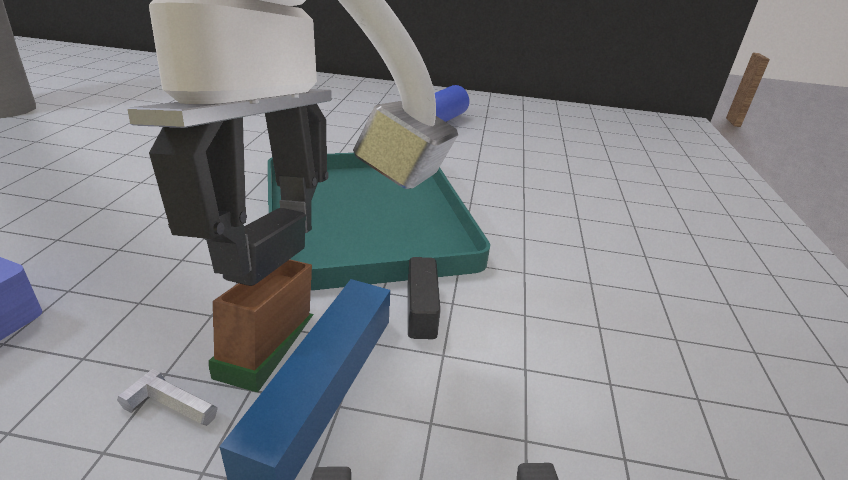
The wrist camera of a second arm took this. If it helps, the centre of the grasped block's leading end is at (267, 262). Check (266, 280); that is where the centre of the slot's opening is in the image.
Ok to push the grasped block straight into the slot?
Yes. It's lined up and straight, so guide it straight in.

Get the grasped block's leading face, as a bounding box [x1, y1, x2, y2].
[223, 242, 304, 286]

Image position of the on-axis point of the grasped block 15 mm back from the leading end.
(267, 234)

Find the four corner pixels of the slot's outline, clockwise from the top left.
(217, 299), (277, 257), (308, 264), (253, 308)

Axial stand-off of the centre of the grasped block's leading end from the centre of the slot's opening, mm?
9.7 mm

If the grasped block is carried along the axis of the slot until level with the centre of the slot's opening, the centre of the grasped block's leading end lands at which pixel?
(266, 280)
